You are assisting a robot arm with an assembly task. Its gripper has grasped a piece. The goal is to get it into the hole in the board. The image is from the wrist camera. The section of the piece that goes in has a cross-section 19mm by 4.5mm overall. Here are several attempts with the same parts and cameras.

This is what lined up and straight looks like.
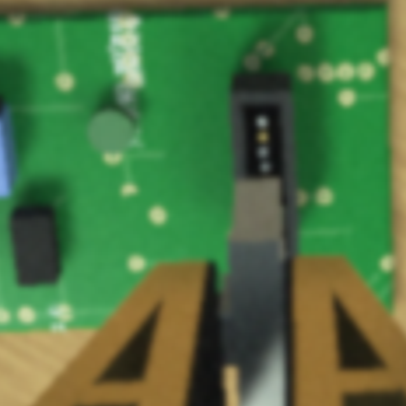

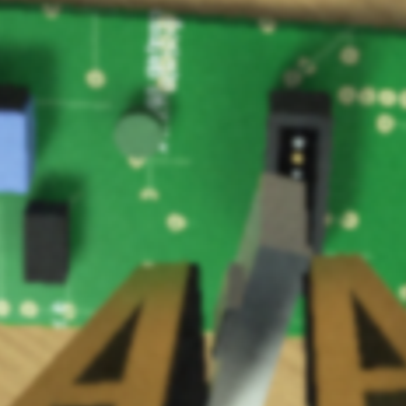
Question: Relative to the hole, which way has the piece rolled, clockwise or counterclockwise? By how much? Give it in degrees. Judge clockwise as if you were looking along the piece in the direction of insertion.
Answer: Clockwise, 13 degrees

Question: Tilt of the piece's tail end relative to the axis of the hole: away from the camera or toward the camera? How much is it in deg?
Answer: 0 degrees

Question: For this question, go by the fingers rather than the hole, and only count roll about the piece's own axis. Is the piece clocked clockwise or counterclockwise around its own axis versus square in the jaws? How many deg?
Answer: Clockwise, 19 degrees

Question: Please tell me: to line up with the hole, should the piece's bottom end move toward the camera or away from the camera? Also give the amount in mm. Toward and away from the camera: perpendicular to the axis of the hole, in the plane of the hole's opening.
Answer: Away, 2 mm

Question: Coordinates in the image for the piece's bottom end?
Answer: (258, 255)

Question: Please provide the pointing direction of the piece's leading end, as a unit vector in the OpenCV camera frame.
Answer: [-0.08, -0.44, 0.89]

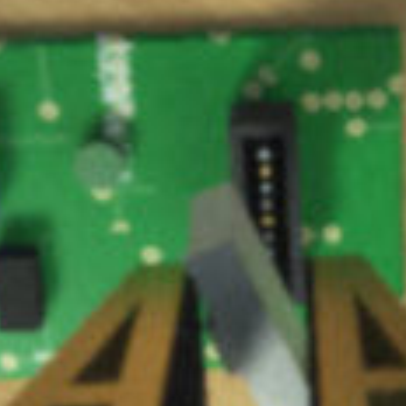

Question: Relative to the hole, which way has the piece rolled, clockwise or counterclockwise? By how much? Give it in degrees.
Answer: Counterclockwise, 21 degrees

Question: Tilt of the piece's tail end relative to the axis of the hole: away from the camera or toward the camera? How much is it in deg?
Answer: Toward, 1 degree

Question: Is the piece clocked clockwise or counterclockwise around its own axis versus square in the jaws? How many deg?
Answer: Counterclockwise, 21 degrees

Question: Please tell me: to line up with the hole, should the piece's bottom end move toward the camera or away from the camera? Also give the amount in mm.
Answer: Toward, 1 mm

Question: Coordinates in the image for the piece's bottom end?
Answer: (249, 264)

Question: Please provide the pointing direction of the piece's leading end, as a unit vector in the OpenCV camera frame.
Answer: [-0.13, -0.38, 0.92]

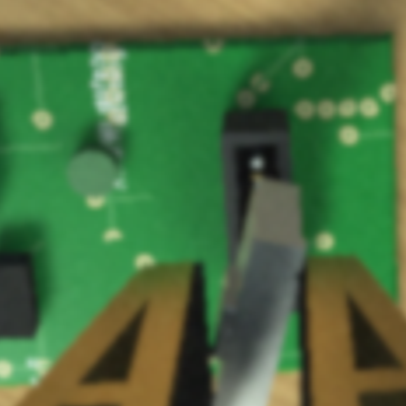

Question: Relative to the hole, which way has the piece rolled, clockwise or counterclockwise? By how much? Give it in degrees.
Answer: Clockwise, 16 degrees

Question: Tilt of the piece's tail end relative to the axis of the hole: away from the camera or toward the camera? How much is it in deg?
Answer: 0 degrees

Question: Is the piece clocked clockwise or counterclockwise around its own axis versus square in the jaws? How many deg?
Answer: Clockwise, 16 degrees

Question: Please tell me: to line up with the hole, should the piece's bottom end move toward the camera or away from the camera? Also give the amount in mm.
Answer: 0 mm

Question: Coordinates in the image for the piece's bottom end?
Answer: (258, 262)

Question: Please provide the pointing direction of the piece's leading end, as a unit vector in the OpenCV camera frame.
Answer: [-0.09, -0.39, 0.92]

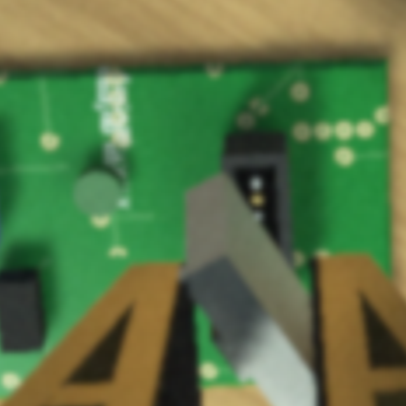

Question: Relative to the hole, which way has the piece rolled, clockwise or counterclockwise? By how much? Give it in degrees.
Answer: Counterclockwise, 28 degrees

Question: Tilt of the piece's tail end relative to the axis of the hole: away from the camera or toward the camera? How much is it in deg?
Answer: Away, 7 degrees

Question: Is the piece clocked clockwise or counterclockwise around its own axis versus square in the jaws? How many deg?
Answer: Counterclockwise, 28 degrees

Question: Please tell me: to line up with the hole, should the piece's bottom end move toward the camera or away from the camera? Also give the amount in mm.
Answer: Away, 6 mm

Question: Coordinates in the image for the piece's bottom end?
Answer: (252, 248)

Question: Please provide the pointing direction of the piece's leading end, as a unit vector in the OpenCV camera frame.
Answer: [-0.14, -0.49, 0.86]

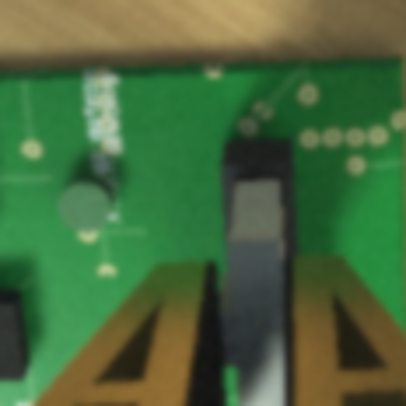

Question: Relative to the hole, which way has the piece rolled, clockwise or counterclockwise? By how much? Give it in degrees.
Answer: 0 degrees

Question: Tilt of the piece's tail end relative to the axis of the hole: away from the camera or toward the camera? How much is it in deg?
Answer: 0 degrees

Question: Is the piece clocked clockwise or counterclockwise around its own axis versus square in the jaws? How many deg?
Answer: 0 degrees

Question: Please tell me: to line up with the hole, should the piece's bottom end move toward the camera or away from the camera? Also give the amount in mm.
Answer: 0 mm

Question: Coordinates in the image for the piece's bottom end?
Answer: (262, 264)

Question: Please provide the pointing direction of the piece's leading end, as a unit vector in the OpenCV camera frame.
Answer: [-0.09, -0.38, 0.92]

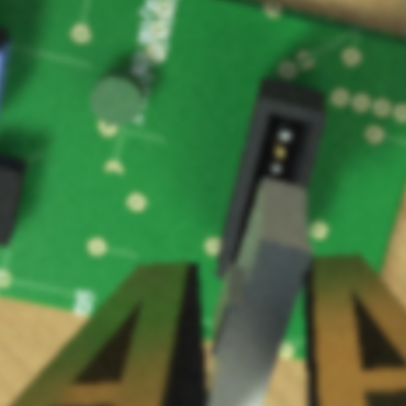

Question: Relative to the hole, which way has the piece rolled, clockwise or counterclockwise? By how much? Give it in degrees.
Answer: Clockwise, 3 degrees

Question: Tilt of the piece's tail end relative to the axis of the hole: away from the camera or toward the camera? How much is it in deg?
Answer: 0 degrees

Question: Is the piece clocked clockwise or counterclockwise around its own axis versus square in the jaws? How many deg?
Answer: Clockwise, 19 degrees

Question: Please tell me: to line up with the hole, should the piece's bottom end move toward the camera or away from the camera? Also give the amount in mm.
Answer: Toward, 4 mm

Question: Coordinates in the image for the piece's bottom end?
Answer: (258, 262)

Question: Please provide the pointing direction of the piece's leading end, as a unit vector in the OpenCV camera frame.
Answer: [-0.09, -0.39, 0.92]

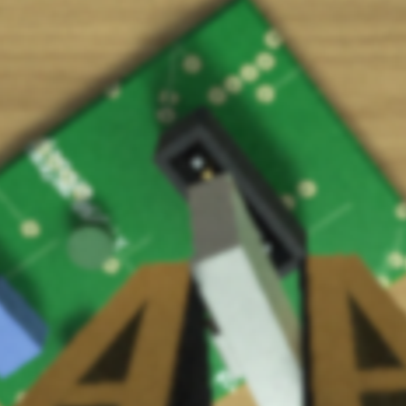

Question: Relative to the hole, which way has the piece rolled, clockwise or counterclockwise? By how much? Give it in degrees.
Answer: Clockwise, 15 degrees

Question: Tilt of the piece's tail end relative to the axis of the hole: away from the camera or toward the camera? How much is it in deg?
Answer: Away, 4 degrees

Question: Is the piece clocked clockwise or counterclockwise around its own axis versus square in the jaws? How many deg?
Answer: Counterclockwise, 19 degrees

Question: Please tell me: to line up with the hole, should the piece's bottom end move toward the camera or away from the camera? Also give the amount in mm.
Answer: Away, 5 mm

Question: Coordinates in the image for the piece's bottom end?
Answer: (243, 253)

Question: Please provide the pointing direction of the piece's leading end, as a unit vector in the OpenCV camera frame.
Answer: [-0.18, -0.45, 0.87]
